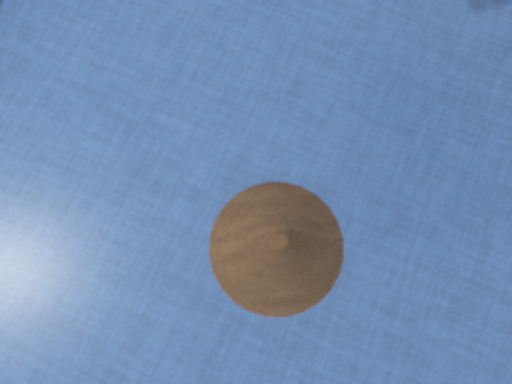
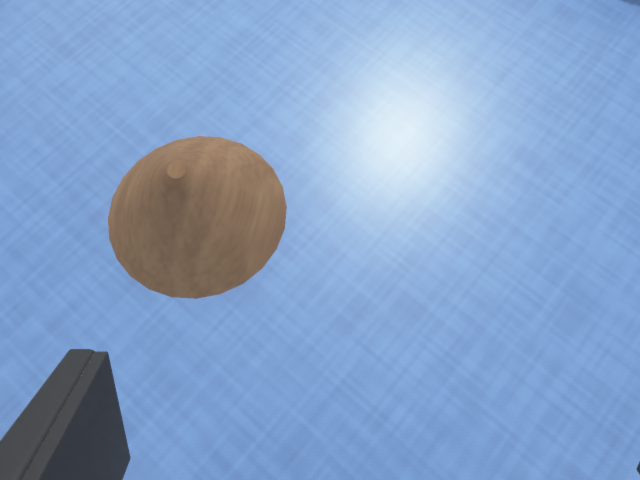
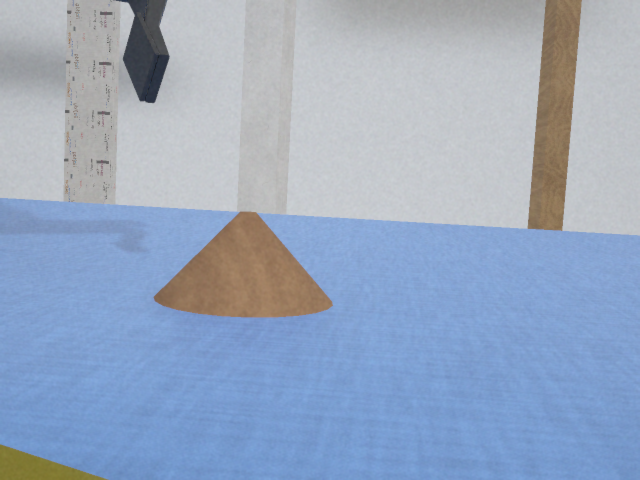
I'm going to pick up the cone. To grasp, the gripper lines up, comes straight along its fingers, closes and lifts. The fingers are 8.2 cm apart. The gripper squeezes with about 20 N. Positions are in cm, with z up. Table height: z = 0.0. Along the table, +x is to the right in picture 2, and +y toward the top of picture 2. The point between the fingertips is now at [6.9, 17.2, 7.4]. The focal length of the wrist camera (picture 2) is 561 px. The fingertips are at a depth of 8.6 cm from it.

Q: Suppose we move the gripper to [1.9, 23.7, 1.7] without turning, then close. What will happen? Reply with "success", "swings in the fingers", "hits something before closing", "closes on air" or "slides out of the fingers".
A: slides out of the fingers

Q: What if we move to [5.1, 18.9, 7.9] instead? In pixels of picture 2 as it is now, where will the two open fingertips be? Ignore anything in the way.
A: [7, 293] and [533, 302]

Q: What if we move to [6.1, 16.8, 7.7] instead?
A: [54, 433] and [616, 444]

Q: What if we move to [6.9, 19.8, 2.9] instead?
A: [194, 313] and [530, 319]

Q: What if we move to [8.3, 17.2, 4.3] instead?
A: [238, 423] and [639, 431]

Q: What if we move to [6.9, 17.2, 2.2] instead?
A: [192, 427] and [535, 434]

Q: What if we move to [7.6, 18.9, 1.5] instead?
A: [226, 361] and [540, 368]
